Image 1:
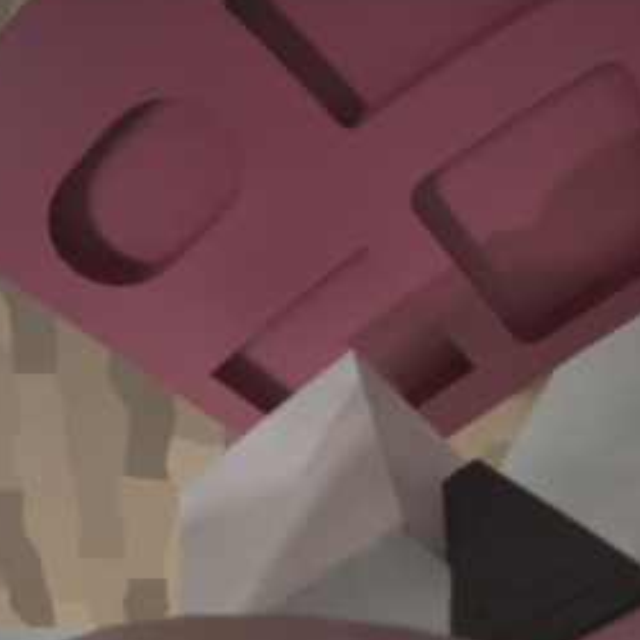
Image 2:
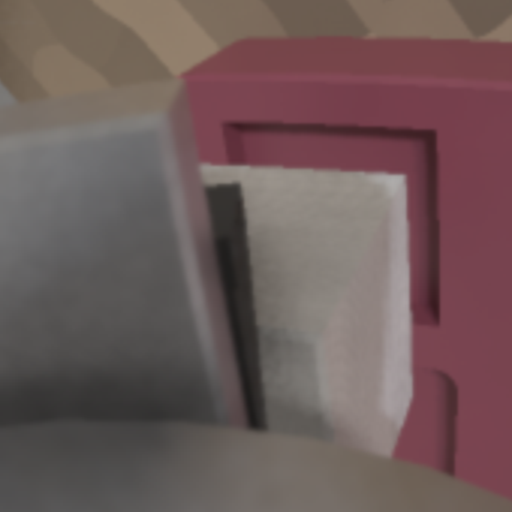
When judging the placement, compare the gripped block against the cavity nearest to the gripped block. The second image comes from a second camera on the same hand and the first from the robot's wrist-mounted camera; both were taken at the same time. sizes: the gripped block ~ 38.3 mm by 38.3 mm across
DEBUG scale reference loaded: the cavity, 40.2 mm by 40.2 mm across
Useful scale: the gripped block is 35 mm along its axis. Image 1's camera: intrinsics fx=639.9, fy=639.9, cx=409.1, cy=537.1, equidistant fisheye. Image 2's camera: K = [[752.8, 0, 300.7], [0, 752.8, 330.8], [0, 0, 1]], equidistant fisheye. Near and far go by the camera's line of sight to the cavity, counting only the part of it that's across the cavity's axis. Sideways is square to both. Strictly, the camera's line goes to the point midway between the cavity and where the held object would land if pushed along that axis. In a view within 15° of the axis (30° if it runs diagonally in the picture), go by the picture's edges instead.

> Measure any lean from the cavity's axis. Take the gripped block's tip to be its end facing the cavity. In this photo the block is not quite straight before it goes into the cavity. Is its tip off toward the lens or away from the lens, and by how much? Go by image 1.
Away from the lens, 2°
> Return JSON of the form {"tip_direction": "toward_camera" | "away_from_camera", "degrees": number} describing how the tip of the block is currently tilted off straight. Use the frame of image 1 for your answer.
{"tip_direction": "away_from_camera", "degrees": 2}
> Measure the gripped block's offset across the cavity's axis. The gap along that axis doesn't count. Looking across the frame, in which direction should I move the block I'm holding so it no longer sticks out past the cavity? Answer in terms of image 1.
To the right.
